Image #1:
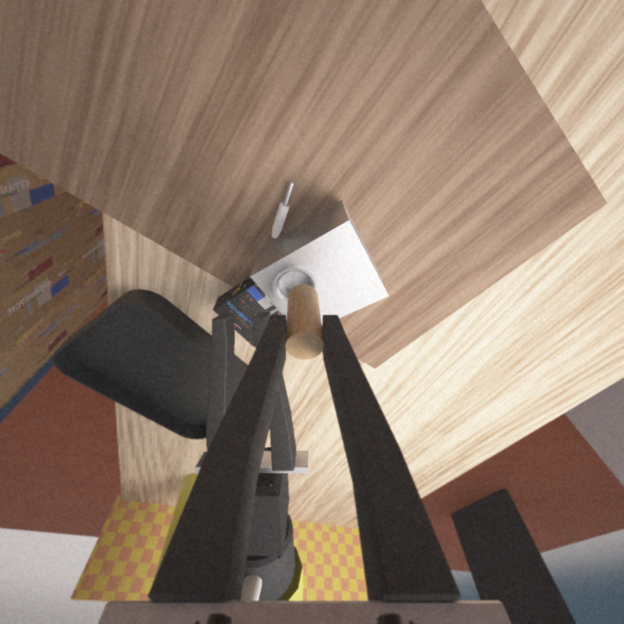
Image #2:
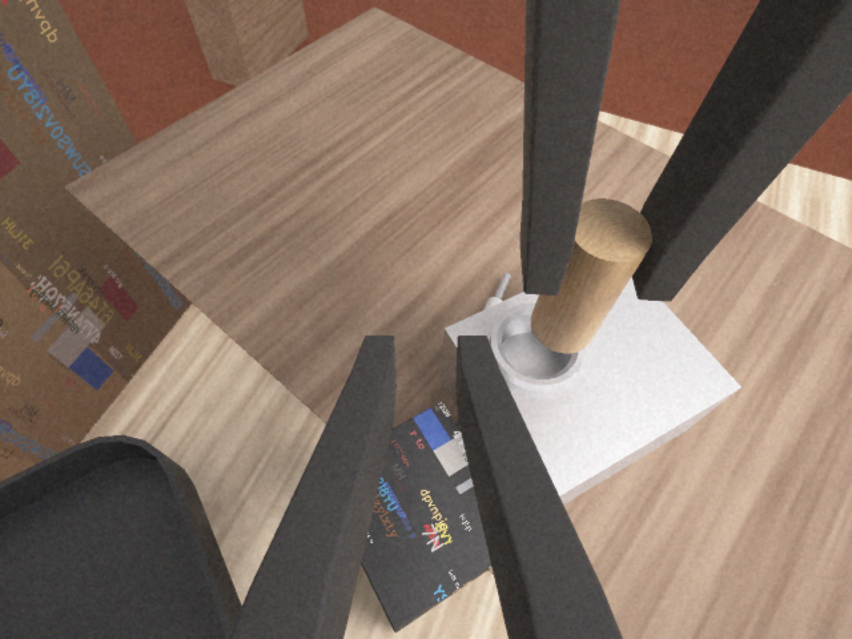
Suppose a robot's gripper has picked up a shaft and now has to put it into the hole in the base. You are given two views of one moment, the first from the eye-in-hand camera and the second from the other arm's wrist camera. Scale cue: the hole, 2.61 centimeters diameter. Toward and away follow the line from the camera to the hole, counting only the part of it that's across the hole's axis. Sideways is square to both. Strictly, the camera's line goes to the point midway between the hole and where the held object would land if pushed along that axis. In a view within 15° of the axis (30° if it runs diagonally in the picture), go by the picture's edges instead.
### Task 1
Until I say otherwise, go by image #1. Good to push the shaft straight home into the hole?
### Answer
No. Shift the shaft 6 mm left. Then guide it straight in.
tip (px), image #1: [303, 297]
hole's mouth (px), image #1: [295, 287]
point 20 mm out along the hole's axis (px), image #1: [294, 303]
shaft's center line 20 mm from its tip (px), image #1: [303, 314]
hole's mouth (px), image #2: [537, 342]
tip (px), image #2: [562, 325]
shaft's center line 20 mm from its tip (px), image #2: [578, 292]
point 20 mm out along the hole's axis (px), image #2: [549, 313]
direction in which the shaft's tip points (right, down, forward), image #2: [-0.04, 0.53, 0.85]
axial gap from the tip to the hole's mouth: 13 mm
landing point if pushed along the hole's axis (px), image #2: [554, 342]
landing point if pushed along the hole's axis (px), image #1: [303, 287]
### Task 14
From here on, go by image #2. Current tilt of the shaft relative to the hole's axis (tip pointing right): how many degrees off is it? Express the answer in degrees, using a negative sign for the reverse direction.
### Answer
-1.1
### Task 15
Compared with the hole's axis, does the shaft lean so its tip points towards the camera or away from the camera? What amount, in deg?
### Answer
towards, 0.9°
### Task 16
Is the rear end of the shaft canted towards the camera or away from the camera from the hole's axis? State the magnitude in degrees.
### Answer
away, 0.9°
